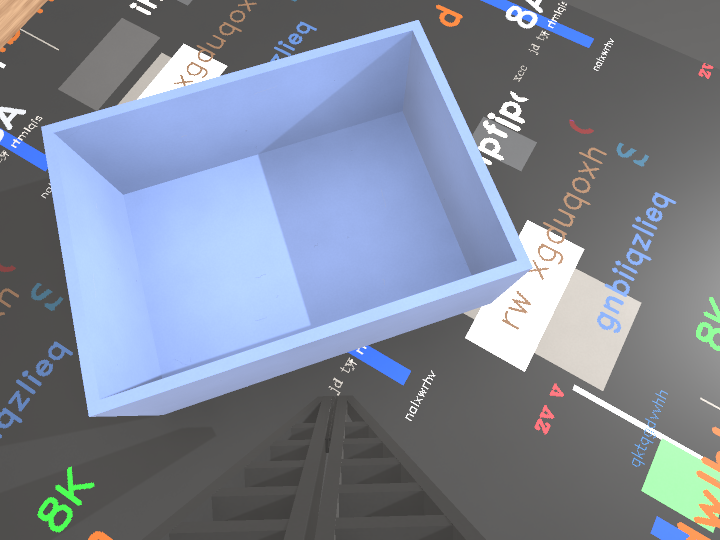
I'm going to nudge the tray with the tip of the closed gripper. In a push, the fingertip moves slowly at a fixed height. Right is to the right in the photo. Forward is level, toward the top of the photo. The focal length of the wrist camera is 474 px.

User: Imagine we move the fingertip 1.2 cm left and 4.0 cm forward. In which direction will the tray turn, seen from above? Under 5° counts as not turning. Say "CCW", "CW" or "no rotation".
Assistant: no rotation
